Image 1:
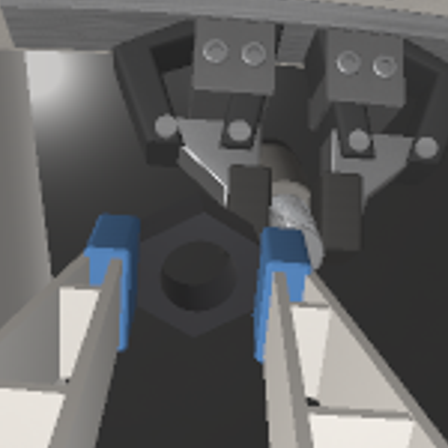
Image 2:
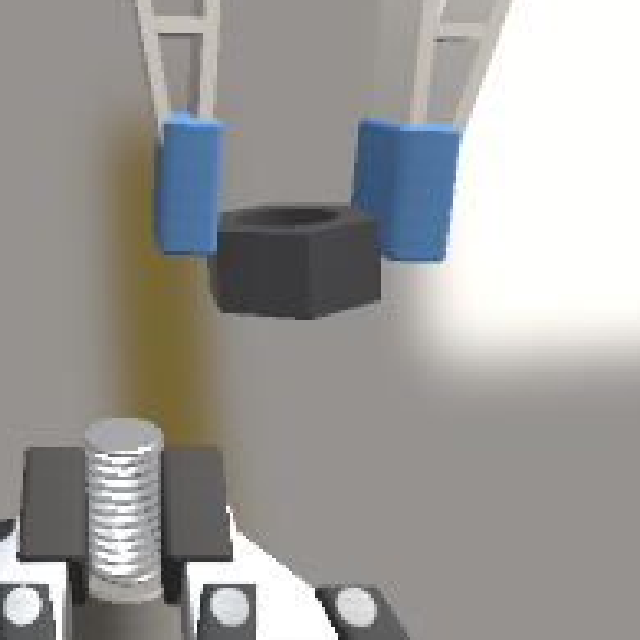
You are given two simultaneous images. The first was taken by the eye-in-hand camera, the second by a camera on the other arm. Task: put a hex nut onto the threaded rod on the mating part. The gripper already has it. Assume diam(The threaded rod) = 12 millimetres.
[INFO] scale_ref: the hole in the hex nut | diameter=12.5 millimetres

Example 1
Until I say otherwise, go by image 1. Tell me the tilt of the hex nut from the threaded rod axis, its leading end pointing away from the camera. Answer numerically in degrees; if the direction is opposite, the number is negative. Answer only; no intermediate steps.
-2

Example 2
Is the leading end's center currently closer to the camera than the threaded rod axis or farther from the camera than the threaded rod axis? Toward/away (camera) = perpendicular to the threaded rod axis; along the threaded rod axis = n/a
closer

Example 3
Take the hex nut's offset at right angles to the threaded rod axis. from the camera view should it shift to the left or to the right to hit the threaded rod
to the right

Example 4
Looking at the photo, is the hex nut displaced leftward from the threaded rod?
Yes

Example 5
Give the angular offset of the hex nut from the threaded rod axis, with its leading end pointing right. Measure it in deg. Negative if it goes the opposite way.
-3

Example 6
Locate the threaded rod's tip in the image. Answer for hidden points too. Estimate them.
(295, 253)

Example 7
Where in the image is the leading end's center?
(193, 251)

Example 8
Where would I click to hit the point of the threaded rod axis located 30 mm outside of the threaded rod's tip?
(317, 320)

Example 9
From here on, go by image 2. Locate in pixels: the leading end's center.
(289, 295)

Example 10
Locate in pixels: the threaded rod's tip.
(122, 433)

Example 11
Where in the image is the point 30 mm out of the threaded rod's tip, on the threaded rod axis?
(119, 231)

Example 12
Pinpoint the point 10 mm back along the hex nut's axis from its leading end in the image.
(286, 218)

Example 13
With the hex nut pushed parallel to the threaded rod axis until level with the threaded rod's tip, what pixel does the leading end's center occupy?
(285, 460)

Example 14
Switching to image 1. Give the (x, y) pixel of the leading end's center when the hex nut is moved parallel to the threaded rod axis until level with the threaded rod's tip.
(192, 207)
